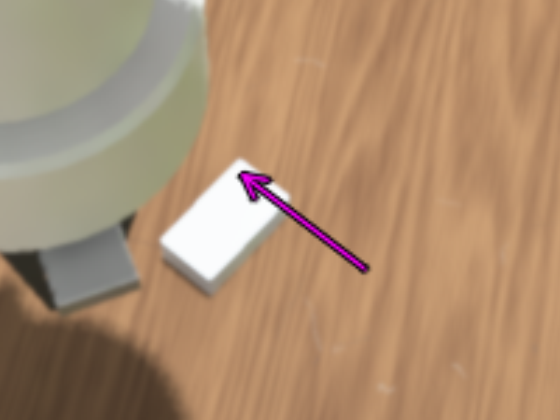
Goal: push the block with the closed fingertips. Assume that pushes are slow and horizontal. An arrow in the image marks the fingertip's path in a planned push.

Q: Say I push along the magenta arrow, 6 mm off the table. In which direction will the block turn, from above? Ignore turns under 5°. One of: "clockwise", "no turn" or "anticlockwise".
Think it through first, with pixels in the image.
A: The push goes from [364, 268] to [243, 175].
In the image, it goes mostly left.
The center of mass is at [225, 227].
The push's line passes above the center of mass.
Pushing left, above the center of mass, turns it counterclockwise.
Answer: anticlockwise
